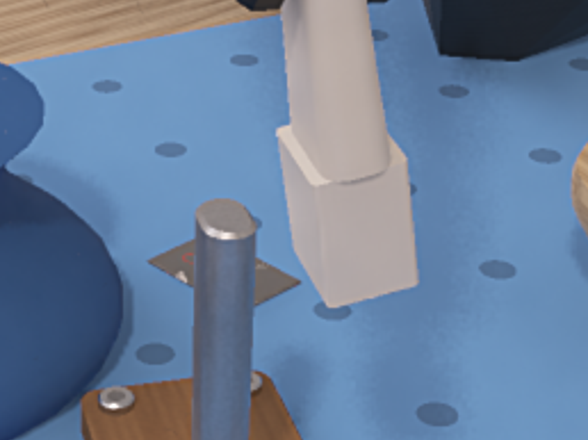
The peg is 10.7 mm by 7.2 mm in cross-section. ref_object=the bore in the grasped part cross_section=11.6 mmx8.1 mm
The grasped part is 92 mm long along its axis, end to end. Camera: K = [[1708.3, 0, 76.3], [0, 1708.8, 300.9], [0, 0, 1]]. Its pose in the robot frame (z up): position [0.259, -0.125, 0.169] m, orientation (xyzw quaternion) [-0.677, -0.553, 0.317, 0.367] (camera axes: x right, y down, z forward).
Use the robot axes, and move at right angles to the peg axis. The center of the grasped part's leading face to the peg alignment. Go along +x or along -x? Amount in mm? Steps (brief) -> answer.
Move right ≈ -16.4 mm, along [0.31, 0.95, 0.00]
Move farther from the camera ≈ 18.0 mm, along [-0.95, 0.31, 0.00]
x: -16.4 × 0.31 + 18.0 × -0.95 = -22.2 mm
=> 22.2 mm -x

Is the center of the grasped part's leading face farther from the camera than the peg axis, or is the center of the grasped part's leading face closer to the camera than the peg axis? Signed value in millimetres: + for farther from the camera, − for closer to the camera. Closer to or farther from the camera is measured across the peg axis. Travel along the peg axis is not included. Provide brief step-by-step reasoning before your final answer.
Leading end at (354,266), peg at (225,215)
Gap along the axis ≈ 3.6 mm
Pushed straight on, it lands at (352,292)
Its miss has a component of 71.7 px closer to the camera
Scale that way ≈ 3.98 px/mm
Offset = 71.7 / 3.98 = 18.0 mm
=> -18.0

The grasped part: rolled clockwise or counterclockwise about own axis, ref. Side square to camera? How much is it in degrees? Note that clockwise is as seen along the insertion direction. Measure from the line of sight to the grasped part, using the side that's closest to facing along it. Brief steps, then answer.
Across its leading end, its midline runs from (310,279) to (399,254)
Square to the camera, that would run from (308,272) to (402,261)
So it's rolled about 15° counterclockwise
=> 15° counterclockwise

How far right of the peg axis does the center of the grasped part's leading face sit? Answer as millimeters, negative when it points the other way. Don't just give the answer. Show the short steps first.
Leading end at (354,266), peg at (225,215)
Gap along the axis ≈ 3.6 mm
Pushed straight on, it lands at (352,292)
Its miss has a component of 130.6 px right
Scale that way ≈ 7.95 px/mm
Offset = 130.6 / 7.95 = 16.4 mm
=> 16.4

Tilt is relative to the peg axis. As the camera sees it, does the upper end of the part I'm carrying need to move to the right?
Yes

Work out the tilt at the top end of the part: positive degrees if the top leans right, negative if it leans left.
-9°

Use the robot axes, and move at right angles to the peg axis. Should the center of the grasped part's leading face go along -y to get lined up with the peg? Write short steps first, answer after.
Move right ≈ -16.4 mm, along [0.31, 0.95, 0.00]
Move farther from the camera ≈ 18.0 mm, along [-0.95, 0.31, 0.00]
y: -16.4 × 0.95 + 18.0 × 0.31 = -10.0 mm
=> Yes

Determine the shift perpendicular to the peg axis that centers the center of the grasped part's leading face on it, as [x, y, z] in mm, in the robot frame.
[-22.2, -10.0, 0.0]

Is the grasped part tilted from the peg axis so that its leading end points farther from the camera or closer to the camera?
Farther

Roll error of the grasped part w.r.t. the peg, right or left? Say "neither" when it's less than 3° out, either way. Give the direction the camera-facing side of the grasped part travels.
neither

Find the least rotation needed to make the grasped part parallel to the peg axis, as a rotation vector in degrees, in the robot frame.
[-10, 0, 0]

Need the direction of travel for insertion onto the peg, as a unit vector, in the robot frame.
[0.00, 0.00, -1.00]
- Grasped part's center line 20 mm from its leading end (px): (337,122)
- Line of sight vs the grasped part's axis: 56°
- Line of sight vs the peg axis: 61°
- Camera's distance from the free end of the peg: 22.6 cm
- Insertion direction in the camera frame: [0.02, 0.85, 0.53]
